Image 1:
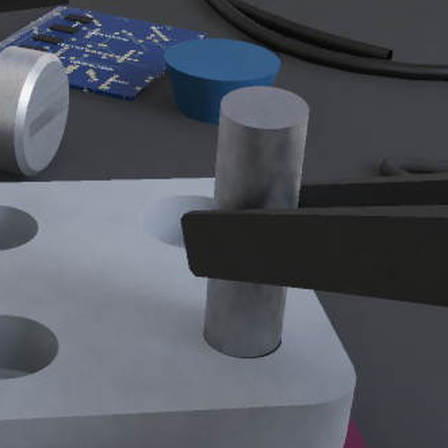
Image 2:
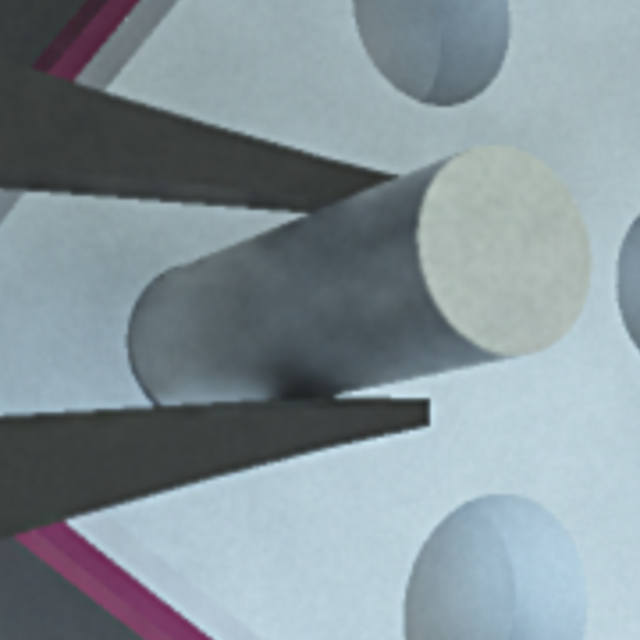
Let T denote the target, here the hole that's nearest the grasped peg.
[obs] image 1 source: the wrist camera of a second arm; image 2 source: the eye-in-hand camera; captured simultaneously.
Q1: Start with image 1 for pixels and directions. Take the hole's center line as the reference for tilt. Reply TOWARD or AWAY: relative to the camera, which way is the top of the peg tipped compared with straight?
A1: TOWARD
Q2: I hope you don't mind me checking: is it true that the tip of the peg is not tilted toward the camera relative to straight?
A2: Yes
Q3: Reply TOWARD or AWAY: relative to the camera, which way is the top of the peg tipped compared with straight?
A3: TOWARD
